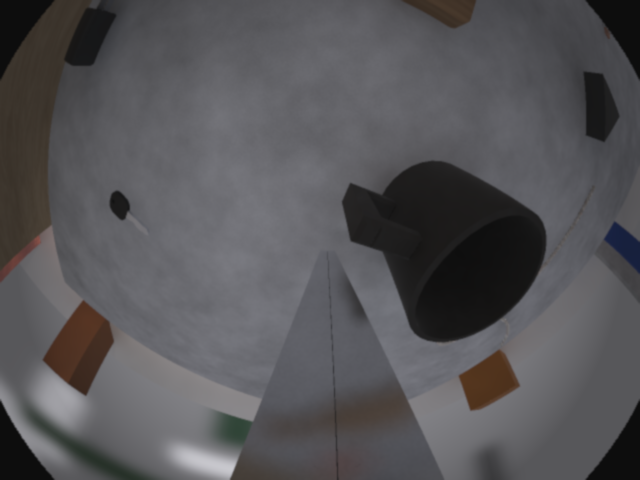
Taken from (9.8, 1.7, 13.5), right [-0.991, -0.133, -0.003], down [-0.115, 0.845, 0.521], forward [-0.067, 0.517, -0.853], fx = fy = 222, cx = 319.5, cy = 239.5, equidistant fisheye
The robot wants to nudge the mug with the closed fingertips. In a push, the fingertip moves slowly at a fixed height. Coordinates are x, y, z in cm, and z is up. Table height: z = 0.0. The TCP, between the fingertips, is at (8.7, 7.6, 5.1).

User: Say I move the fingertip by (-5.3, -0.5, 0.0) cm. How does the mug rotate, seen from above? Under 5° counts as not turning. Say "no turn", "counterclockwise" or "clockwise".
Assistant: no turn
